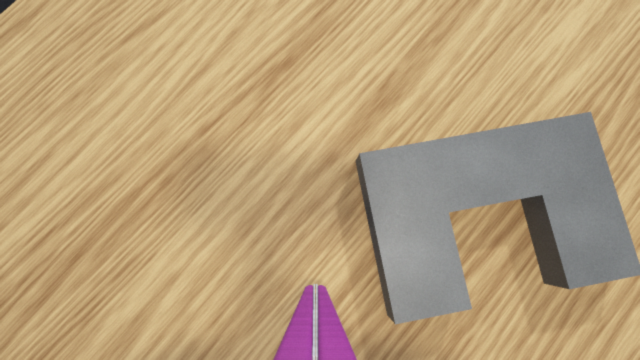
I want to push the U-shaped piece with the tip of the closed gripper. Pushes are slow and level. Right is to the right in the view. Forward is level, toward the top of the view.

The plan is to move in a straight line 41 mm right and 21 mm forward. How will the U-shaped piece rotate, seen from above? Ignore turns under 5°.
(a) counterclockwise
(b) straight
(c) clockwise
b

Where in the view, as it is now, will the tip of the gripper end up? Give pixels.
[423, 233]

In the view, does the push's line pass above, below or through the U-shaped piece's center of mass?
Through it
